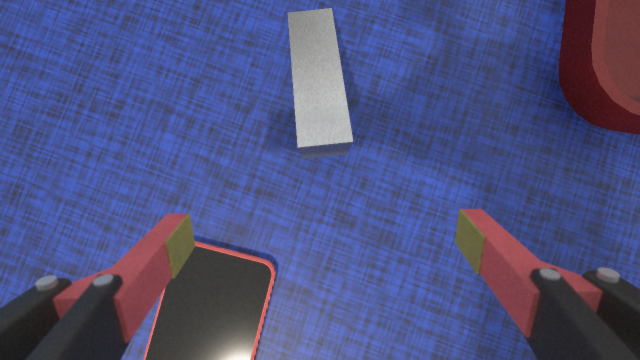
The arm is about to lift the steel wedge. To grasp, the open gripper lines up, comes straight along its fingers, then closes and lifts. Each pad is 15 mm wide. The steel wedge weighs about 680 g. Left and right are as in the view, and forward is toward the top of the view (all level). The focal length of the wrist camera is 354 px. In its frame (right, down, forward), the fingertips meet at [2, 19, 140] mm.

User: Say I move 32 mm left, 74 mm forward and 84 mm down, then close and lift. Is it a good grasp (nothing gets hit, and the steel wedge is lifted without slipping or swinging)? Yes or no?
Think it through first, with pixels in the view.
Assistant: Open fingertips: [194, 107] and [354, 104]
Their height above the table: 24 mm
Way in: clear.
The fingers overlap it by 23 mm from their tips.
Width at the pads: 34 mm
Once gripped, the pads press on it head-on.
Weight: about 680 g
Center of mass: [319, 97]
The pads can hold that.
Answer: Yes

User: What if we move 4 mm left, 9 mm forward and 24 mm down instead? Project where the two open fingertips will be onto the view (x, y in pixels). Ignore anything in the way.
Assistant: [204, 208] and [428, 204]

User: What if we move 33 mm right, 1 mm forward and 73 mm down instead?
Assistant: [292, 221] and [466, 218]
